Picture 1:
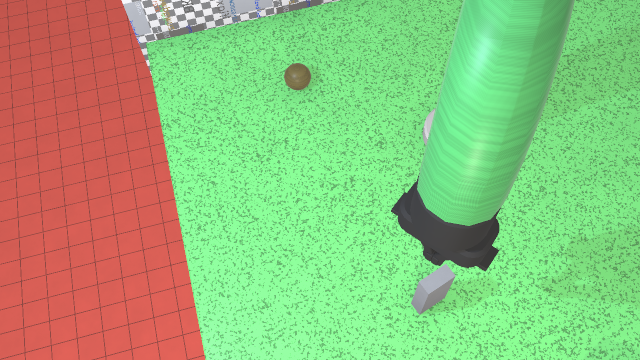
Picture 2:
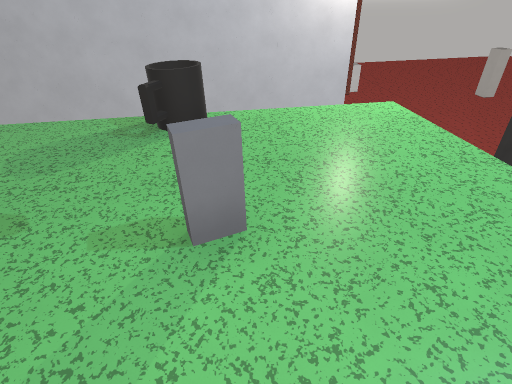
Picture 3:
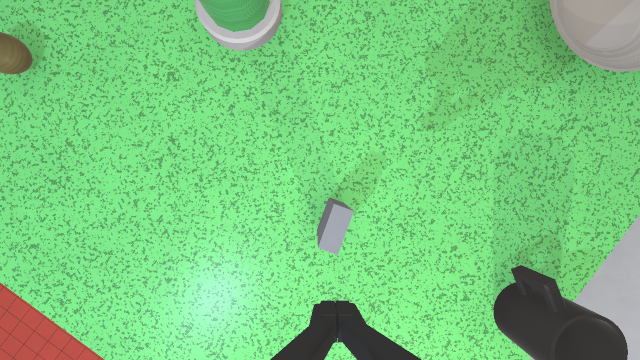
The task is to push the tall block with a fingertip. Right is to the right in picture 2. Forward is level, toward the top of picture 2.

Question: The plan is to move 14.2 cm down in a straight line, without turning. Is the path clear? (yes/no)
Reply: no
